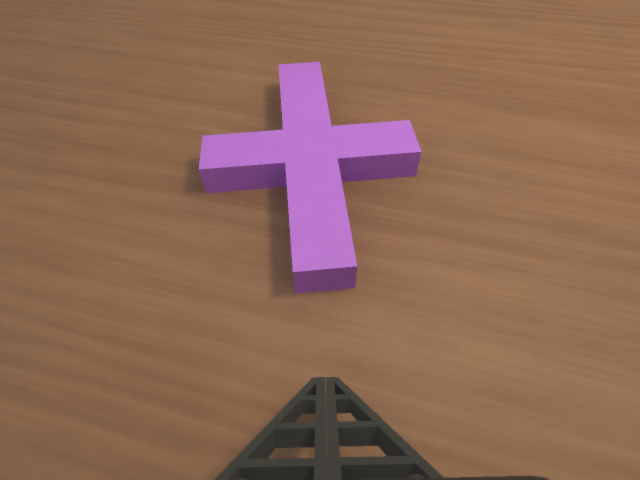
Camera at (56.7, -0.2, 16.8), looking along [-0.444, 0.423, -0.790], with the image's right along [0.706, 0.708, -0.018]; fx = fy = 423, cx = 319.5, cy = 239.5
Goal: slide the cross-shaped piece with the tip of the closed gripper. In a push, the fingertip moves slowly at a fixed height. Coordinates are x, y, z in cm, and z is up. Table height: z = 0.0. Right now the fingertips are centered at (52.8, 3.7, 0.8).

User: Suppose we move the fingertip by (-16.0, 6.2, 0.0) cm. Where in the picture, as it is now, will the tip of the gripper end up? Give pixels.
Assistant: (210, 126)

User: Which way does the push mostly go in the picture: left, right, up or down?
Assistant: up

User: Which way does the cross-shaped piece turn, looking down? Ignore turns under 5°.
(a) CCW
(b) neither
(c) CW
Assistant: c

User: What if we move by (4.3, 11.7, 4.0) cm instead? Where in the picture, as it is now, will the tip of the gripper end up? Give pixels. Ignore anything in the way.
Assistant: (625, 206)

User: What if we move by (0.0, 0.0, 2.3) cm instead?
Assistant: (324, 359)

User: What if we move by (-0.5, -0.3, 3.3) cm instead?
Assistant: (306, 343)
